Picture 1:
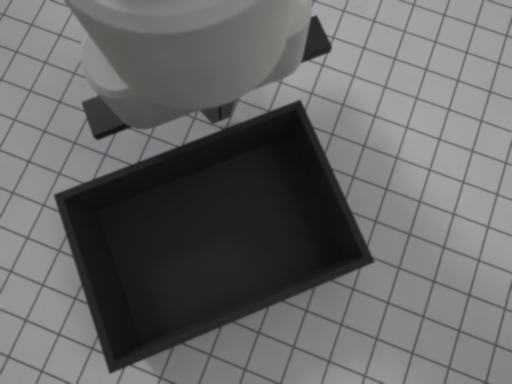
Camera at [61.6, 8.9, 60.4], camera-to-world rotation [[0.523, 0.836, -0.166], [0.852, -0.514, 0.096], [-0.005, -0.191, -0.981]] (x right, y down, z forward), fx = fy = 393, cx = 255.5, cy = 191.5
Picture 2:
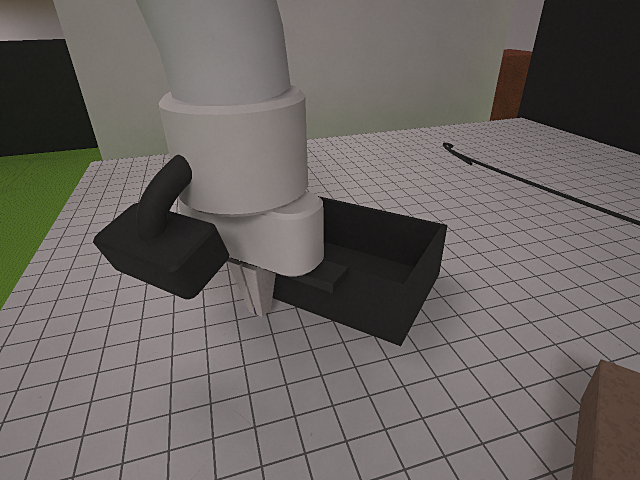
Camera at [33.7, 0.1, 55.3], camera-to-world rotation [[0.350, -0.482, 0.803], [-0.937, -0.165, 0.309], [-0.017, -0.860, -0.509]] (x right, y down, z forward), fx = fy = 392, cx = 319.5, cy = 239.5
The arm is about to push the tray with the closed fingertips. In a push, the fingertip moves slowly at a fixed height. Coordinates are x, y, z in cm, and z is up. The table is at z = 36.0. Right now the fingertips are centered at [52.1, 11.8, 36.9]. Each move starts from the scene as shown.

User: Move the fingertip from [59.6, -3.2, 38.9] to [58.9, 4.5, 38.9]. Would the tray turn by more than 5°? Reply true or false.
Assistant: false

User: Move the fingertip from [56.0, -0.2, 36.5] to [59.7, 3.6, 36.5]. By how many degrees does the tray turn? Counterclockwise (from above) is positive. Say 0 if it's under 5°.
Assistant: 12

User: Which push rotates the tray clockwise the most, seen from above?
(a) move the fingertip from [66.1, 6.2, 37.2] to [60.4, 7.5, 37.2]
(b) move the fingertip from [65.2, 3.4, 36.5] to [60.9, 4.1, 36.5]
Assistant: (b)

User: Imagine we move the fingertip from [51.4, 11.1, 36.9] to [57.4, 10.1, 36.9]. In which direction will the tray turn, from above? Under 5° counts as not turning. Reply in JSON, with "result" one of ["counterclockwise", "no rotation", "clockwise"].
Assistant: {"result": "clockwise"}

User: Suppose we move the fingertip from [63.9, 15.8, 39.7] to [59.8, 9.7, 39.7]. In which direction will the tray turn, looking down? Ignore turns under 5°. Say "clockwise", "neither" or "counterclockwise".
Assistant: neither

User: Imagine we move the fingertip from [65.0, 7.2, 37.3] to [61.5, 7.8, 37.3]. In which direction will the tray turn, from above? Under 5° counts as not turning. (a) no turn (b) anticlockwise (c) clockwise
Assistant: a
